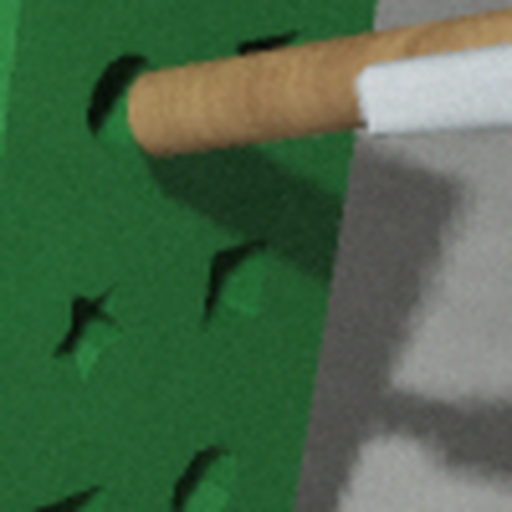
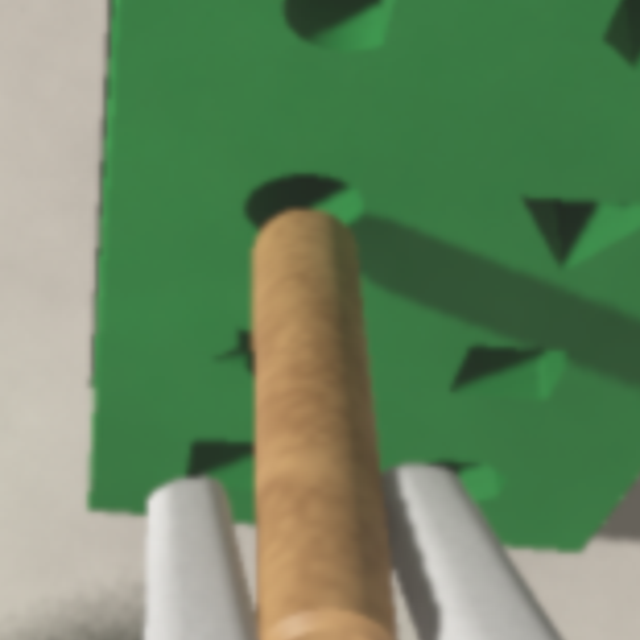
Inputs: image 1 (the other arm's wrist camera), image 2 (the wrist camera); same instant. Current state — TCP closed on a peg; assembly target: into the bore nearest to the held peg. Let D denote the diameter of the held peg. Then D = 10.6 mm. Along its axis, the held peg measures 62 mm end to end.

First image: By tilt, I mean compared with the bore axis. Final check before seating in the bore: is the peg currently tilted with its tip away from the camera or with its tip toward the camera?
It is tilted with its tip 12° away from the camera.
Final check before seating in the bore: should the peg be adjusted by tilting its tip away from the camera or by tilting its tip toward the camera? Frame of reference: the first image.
It should be adjusted by tilting its tip 12° toward the camera.
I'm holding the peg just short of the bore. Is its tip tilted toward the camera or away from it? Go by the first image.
Away from the camera.
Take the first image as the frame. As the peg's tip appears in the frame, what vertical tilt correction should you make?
Tip tilted up
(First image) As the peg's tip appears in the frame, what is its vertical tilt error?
Tip tilted down
